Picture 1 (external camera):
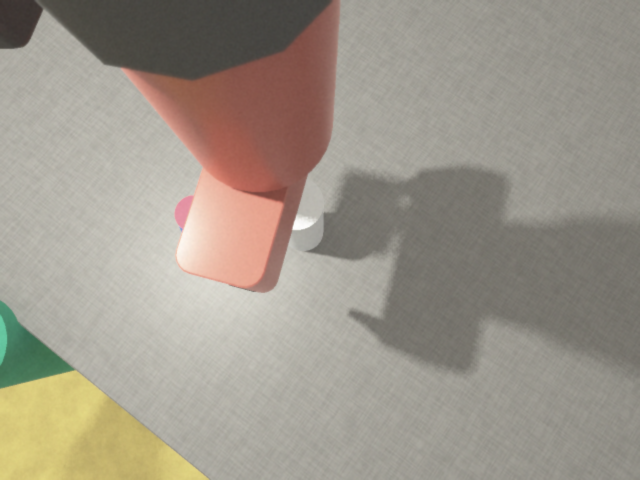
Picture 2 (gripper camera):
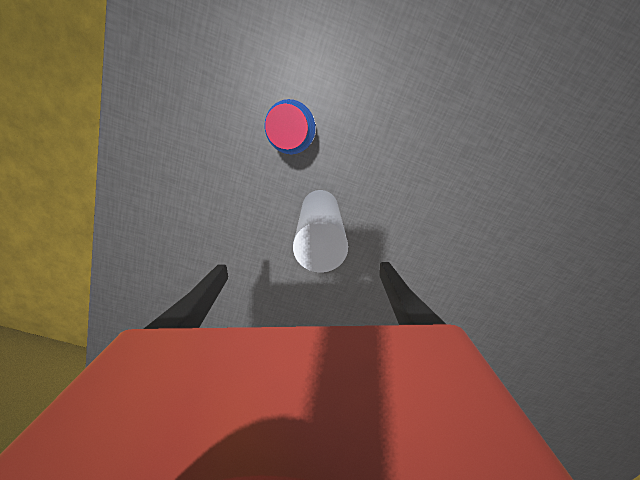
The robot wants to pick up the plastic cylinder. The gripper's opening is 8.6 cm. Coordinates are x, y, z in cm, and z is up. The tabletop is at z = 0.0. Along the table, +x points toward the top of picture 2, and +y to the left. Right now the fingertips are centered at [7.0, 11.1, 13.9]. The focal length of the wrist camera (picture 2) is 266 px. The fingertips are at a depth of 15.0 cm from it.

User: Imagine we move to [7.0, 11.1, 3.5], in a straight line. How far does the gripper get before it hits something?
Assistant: About 9.4 cm
